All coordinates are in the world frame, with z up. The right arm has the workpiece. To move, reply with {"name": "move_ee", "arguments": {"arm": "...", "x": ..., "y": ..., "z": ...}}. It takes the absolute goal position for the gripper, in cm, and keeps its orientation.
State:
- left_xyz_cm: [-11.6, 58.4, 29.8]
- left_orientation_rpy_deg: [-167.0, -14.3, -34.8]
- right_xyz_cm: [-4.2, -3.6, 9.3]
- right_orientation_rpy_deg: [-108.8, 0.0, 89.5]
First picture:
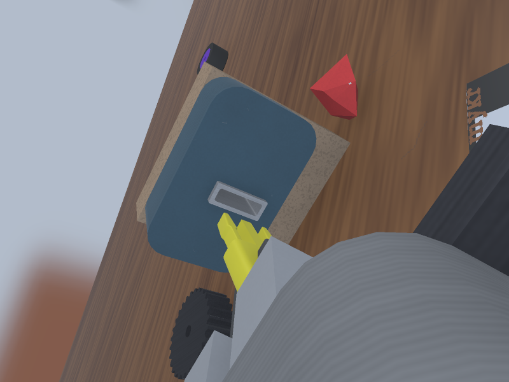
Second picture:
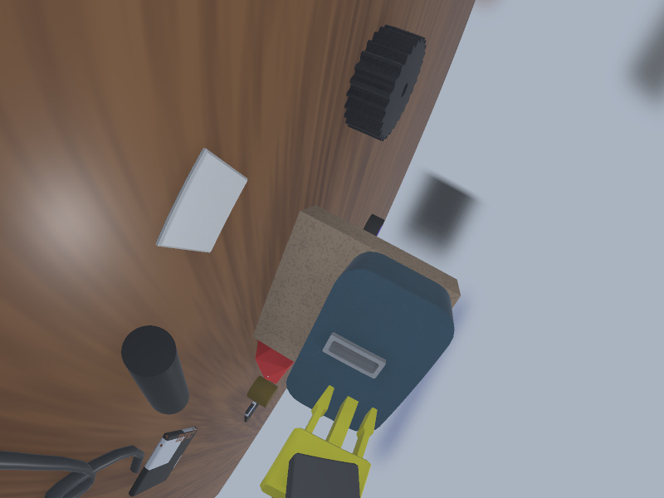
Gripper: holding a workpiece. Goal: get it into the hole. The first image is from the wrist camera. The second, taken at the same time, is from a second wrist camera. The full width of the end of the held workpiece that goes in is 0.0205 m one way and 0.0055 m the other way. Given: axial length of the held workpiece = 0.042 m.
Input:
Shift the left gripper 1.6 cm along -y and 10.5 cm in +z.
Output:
{"name": "move_ee", "arguments": {"arm": "left", "x": -11.6, "y": 56.8, "z": 40.3}}
